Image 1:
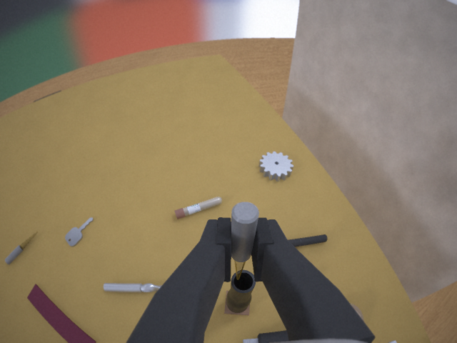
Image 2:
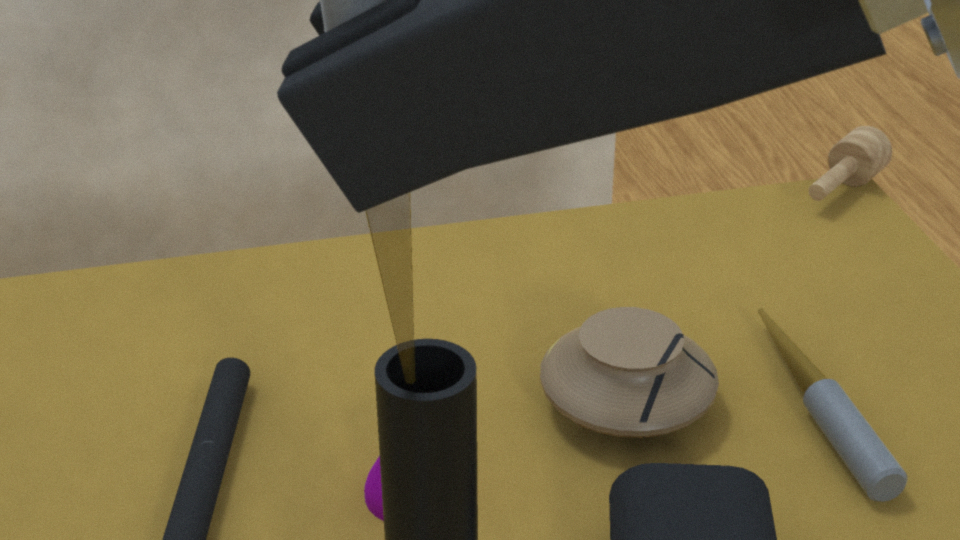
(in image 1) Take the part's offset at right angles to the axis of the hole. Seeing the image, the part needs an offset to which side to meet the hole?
The right
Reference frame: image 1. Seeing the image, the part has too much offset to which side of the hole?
The left
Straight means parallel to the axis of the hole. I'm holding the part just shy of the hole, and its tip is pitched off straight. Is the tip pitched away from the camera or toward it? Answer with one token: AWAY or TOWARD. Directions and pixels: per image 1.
TOWARD
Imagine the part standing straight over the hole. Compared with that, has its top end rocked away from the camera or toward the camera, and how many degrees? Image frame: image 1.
Away from the camera, 4 degrees.
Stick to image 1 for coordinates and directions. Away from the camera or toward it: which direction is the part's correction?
Toward the camera.
